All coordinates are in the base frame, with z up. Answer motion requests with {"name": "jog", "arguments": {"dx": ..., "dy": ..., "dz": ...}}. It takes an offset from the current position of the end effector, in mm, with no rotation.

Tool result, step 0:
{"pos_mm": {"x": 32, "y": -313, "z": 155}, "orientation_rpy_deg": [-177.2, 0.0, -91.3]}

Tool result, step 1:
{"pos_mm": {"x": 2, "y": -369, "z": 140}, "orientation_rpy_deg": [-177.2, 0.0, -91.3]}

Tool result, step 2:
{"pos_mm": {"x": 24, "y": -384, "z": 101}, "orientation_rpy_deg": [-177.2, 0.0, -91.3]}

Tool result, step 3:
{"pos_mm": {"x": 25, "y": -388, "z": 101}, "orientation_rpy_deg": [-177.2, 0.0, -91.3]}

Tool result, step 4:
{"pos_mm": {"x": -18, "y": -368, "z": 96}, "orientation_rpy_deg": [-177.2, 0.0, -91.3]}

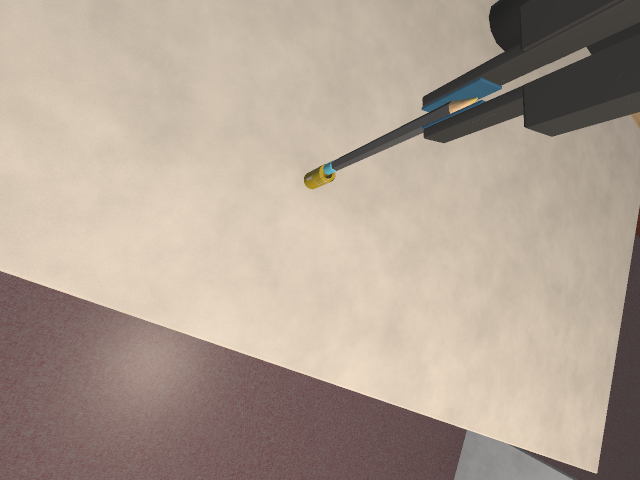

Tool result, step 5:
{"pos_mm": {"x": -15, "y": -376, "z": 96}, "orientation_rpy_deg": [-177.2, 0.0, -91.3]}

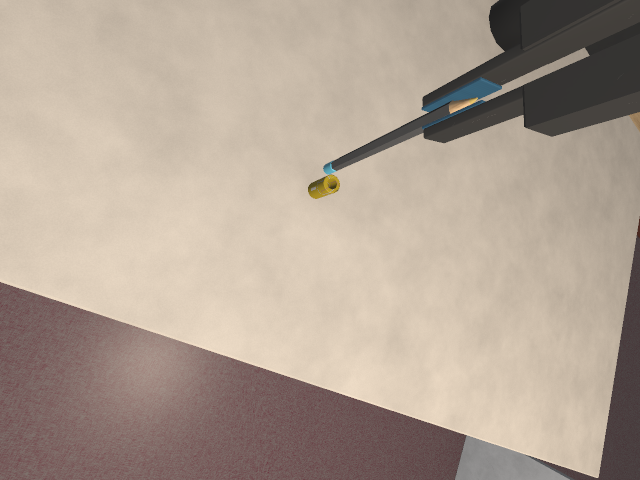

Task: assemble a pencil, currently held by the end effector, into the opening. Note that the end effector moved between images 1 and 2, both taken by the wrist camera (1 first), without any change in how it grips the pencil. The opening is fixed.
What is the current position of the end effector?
{"x": -15, "y": -376, "z": 96}
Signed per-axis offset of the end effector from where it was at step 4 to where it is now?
{"x": 3, "y": -8, "z": 0}
